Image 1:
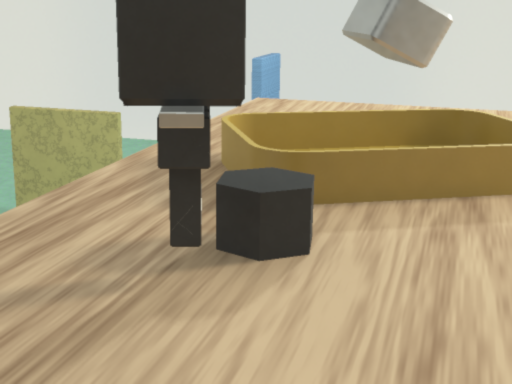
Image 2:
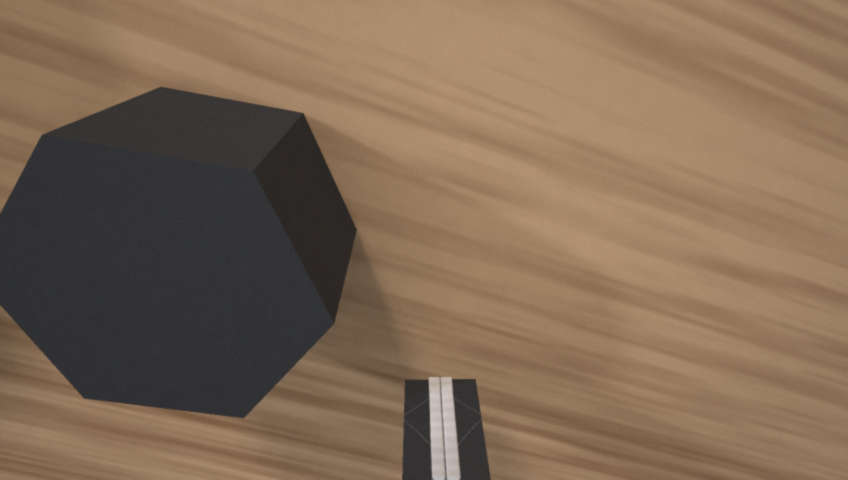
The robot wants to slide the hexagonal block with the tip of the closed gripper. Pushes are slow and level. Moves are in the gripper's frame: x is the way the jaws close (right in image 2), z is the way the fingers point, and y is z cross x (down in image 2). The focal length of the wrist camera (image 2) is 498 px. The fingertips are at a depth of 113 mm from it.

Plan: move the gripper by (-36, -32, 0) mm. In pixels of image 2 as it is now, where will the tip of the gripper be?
(257, 280)

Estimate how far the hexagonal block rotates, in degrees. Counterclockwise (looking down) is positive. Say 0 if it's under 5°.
0
